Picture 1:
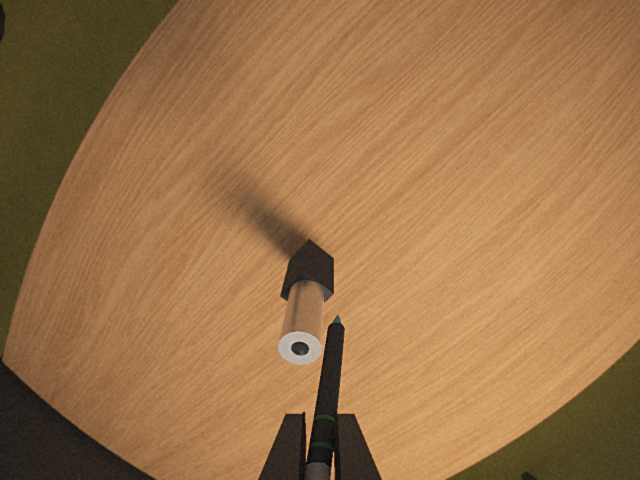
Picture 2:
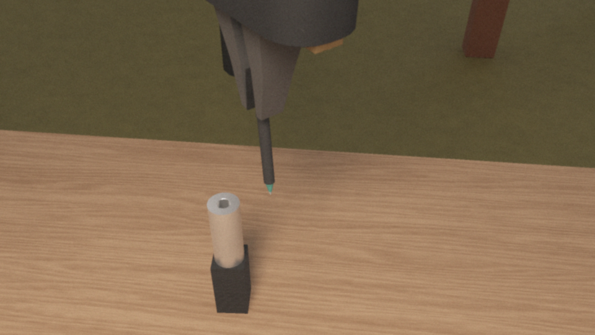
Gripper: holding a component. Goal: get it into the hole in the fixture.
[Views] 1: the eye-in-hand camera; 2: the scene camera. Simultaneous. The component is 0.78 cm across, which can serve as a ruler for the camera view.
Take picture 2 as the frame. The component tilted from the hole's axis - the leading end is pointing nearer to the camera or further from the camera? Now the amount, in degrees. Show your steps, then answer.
If it were straight, the component would be seen about 48° from end-on
It's seen about 51° from end-on
Its tail end leans 51 - 48 = 3° further from the camera, so its leading end points nearer to the camera
Answer: Nearer, 3°

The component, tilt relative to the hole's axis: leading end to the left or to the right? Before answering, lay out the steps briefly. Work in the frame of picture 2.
Leading end at (270, 194)
50 mm back along its center line: (264, 135)
If it were straight, that would be at (268, 137)
The difference has a component of 3.5 px to the left
At about 1.52 px/mm, that's 3.5 / 1.52 = 2.3 mm
Its tail end leans asin(2.3 / 50) = 3° that way, so its leading end points to the right
Answer: Right

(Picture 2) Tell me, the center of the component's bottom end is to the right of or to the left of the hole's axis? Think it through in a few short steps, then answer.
Leading end at (270, 194), hole at (223, 203)
Gap along the axis ≈ 7.4 mm
Pushed straight in, it lands at (270, 201)
Its miss has a component of 47.5 px to the right
Scale that way ≈ 1.39 px/mm
Offset = 47.5 / 1.39 = 34.2 mm
Answer: Right

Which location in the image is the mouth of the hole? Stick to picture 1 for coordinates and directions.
(299, 348)

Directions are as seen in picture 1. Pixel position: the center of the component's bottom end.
(337, 314)

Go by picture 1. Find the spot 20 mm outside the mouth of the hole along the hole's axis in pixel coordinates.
(296, 373)

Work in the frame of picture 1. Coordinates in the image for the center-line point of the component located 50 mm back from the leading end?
(328, 390)

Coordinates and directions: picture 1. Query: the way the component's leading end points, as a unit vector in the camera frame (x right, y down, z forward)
[0.11, -0.38, 0.92]

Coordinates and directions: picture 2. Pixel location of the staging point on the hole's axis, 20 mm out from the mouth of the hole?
(220, 182)

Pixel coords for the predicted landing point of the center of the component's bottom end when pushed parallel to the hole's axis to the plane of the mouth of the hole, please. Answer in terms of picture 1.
(337, 306)
